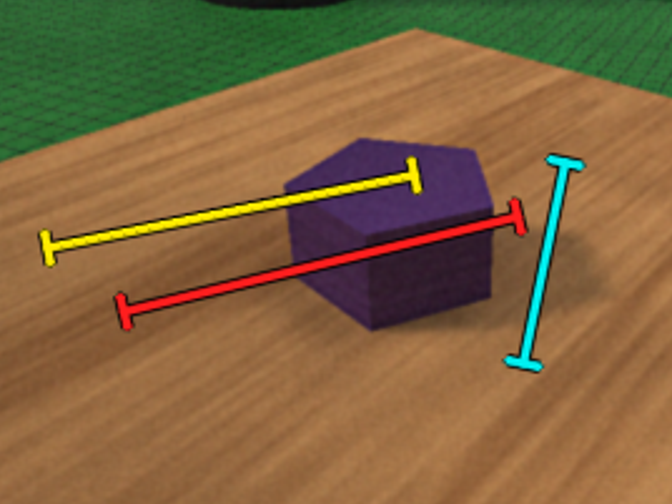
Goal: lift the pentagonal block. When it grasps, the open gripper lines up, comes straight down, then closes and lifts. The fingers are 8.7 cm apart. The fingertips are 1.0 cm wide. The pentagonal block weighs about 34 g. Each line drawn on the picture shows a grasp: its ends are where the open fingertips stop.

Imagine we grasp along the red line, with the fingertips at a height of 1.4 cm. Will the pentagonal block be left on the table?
No.
